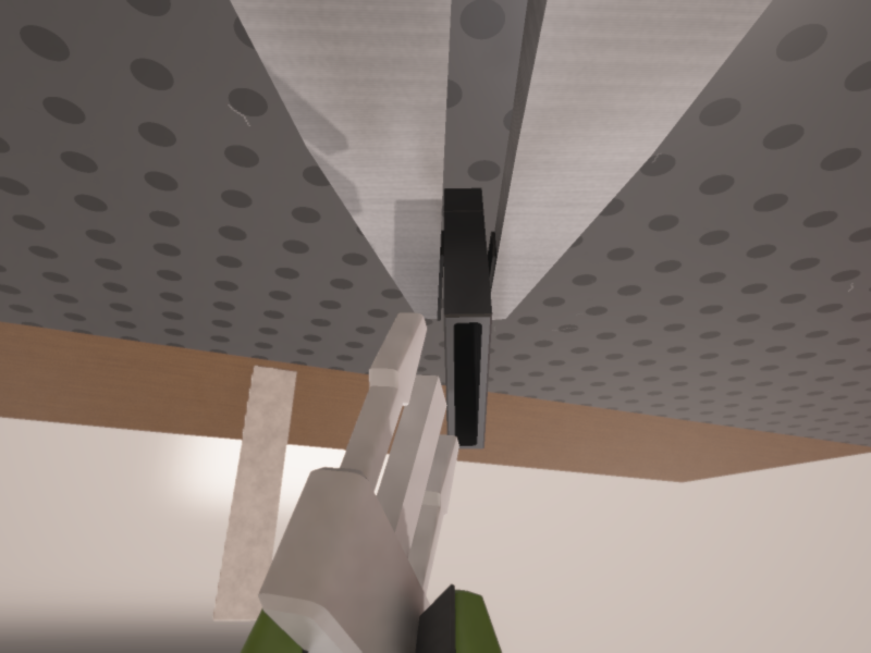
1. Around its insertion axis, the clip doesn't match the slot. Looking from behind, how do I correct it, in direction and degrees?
Clockwise by 9.4°

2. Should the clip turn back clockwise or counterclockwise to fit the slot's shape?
clockwise

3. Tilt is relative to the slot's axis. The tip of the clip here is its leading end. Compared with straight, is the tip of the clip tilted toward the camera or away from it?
The tip is tilted 1.7° away from the camera.

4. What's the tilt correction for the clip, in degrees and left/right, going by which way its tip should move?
11.7° left

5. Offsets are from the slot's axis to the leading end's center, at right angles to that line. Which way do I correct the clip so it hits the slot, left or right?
right

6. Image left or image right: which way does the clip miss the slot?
Image left

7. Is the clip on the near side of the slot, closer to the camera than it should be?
Yes
